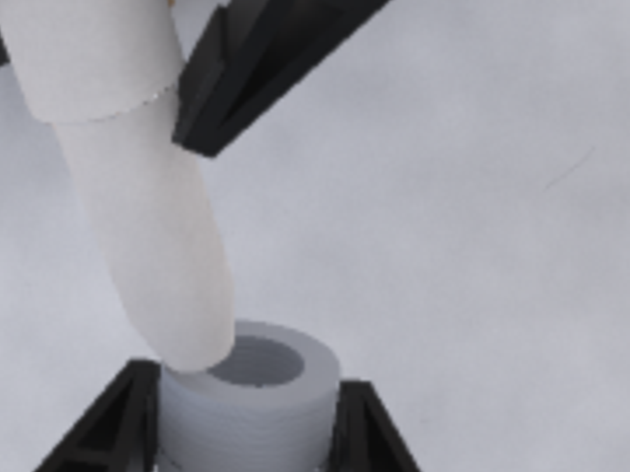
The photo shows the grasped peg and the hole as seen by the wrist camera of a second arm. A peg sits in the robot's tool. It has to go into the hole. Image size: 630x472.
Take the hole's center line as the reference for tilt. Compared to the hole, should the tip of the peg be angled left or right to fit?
Left.
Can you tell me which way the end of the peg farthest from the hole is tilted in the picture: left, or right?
Left
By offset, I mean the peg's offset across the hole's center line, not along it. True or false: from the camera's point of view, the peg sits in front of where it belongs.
True
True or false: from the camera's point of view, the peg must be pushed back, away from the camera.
True
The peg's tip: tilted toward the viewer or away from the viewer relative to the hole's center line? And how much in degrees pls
Away, 14.7°
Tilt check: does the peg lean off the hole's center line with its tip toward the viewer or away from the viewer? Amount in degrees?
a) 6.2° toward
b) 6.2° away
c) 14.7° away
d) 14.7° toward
c
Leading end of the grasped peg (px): (197, 346)
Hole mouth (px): (251, 360)
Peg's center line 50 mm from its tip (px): (101, 67)
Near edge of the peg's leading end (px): (197, 371)
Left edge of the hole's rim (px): (198, 355)
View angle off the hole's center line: 61.6°
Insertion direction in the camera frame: [-0.09, 0.95, 0.31]
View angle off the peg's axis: 50.5°
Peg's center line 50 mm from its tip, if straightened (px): (221, 34)
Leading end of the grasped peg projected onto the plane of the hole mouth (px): (195, 376)
